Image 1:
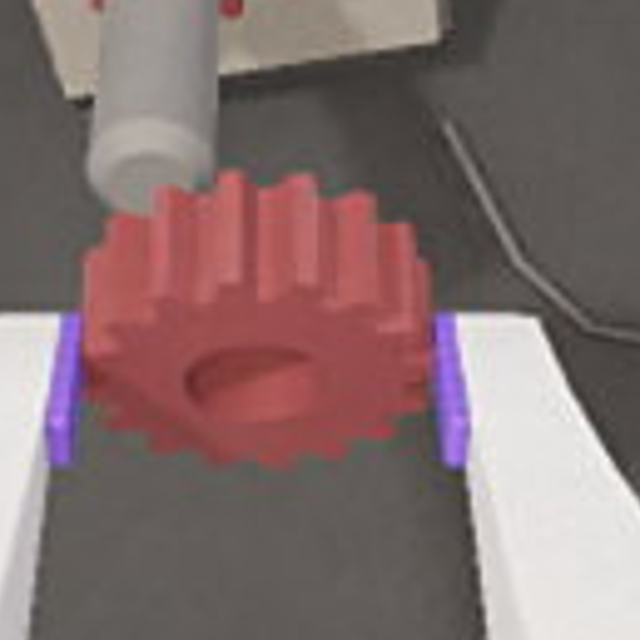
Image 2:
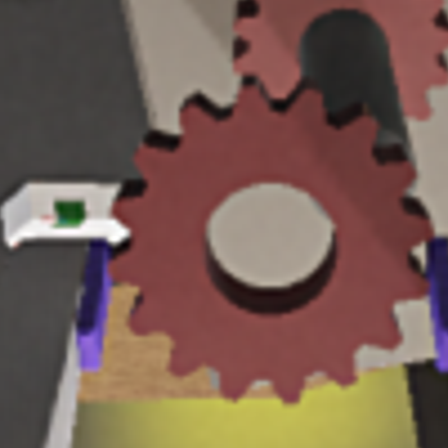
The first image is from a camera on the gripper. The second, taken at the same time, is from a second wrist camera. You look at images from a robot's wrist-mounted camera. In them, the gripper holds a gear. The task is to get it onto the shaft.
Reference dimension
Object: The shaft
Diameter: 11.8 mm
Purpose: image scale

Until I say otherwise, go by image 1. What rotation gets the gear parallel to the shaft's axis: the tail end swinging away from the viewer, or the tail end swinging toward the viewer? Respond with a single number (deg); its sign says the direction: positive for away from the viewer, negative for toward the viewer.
-12
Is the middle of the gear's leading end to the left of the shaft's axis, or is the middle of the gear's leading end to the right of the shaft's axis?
Right
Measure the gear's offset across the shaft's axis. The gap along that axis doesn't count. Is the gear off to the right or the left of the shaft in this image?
The right
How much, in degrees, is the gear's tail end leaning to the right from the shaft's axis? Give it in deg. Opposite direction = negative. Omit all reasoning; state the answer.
1
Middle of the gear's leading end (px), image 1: [256, 278]
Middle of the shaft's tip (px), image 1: [150, 185]
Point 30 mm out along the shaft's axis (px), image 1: [133, 431]
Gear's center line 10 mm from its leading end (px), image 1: [256, 377]
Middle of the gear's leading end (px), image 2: [270, 226]
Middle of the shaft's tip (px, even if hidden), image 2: [363, 185]
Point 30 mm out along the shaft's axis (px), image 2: [382, 319]
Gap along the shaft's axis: 11.8 mm
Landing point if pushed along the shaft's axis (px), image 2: [270, 180]
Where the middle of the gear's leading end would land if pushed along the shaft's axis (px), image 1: [256, 190]
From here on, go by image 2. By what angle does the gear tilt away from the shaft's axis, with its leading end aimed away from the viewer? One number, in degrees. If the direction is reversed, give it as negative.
12
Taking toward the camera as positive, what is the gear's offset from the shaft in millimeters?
1.4 mm
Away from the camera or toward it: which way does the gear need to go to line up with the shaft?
away
